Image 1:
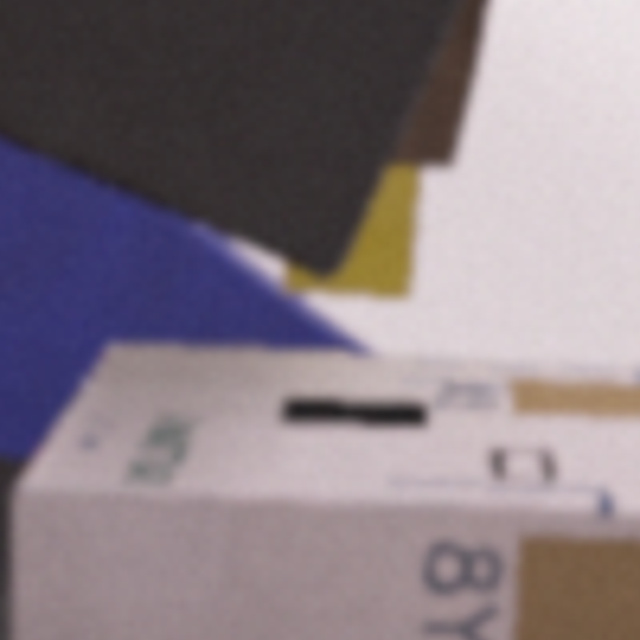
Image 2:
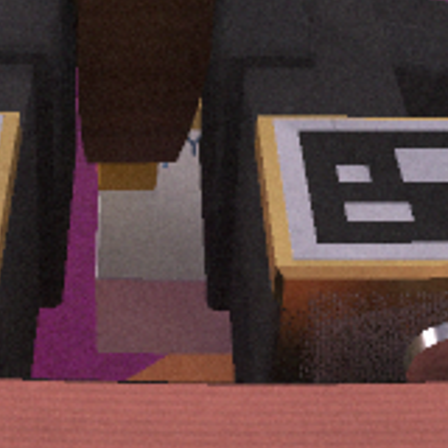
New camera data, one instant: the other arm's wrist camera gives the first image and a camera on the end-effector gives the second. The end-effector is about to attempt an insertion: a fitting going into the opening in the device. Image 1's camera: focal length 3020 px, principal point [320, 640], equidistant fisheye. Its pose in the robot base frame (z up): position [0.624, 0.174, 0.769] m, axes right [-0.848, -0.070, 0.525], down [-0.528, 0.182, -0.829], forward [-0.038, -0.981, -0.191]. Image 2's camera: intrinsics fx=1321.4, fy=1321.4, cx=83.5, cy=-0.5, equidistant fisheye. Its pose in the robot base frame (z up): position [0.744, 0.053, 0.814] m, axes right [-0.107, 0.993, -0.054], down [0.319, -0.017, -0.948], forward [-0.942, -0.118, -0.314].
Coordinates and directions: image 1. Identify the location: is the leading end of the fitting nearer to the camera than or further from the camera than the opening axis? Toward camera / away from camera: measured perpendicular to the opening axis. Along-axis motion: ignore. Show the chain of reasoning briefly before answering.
Image 1: tip at [345, 285], opening at [354, 412]
Image 2: tip at [125, 168], opening at [240, 181]
Let g be the gap along the axis, d the offset away from image 1's camera, and s the offset to the right in image 1
s ≈ -0.6 mm
In image 1 it looks 5.6 mm out along the axis: 0.98 g + 0.19 d = 5.6
In image 2 it looks -11.4 mm across the axis (right is positive): -0.99 d - 0.17 s = -11.4
Solving: g = 3.5 mm, d = 11.6 mm
Final answer: further

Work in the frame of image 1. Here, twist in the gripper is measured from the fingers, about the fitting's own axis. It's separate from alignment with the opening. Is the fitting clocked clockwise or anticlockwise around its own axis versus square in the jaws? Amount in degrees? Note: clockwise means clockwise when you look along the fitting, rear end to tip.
anticlockwise, 5 deg

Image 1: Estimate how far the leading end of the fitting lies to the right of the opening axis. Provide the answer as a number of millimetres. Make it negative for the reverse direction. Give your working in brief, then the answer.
Tip at [345, 285], opening at [354, 412]
Gap along the axis ≈ 3.5 mm
Pushed straight in, it lands at [342, 362]
Its miss has a component of 14.1 px to the left
Scale that way ≈ 23.51 px/mm
Offset = 14.1 / 23.51 = 0.6 mm
Final answer: -0.6
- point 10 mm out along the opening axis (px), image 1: [363, 168]
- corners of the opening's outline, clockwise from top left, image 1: [285, 396], [429, 402], [428, 429], [276, 423]
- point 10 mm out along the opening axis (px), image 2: [247, 123]
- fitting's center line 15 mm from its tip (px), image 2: [134, 68]
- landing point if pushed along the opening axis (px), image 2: [125, 188]

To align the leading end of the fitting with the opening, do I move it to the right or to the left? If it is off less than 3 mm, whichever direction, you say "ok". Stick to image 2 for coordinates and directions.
right
